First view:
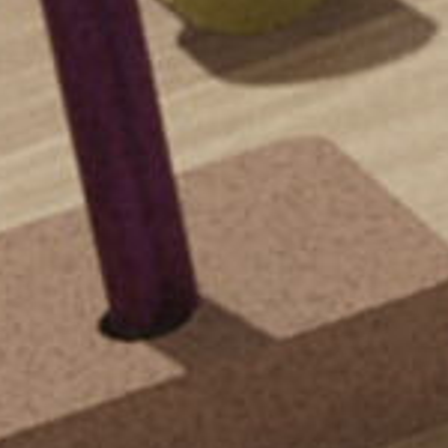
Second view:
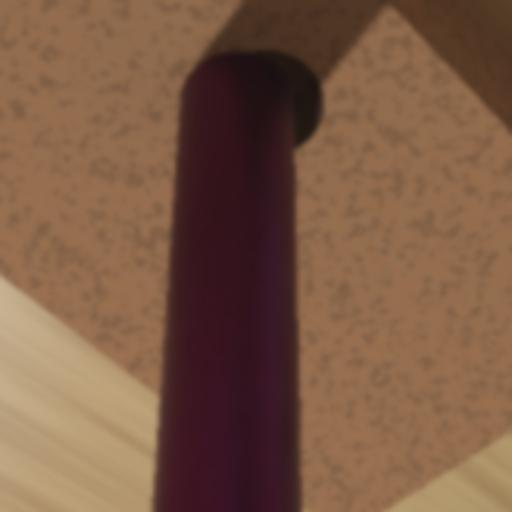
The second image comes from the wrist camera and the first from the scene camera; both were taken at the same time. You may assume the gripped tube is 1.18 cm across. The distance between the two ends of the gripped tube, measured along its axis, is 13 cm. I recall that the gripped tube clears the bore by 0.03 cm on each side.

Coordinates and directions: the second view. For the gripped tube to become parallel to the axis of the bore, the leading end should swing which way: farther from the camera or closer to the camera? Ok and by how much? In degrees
0°
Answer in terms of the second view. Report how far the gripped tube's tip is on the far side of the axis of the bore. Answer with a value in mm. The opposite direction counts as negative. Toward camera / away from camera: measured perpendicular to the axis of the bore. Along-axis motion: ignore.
-0.1
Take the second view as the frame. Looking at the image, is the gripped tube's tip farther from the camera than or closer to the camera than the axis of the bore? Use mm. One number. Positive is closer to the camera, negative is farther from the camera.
0.1
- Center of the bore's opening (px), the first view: [144, 317]
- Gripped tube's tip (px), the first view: [155, 305]
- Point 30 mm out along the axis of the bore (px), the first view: [98, 104]
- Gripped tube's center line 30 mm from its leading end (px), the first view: [109, 92]
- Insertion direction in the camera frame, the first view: [0.15, 0.87, 0.46]
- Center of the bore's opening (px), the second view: [265, 104]
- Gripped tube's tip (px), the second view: [237, 103]
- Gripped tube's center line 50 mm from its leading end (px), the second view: [229, 431]
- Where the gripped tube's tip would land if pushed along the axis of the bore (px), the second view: [237, 103]
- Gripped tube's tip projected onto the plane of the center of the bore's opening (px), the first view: [155, 306]
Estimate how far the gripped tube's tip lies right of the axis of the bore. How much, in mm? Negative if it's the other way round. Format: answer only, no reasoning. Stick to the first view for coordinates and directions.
1.6
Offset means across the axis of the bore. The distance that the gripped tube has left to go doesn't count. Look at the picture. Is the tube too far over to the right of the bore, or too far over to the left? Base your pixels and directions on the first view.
right
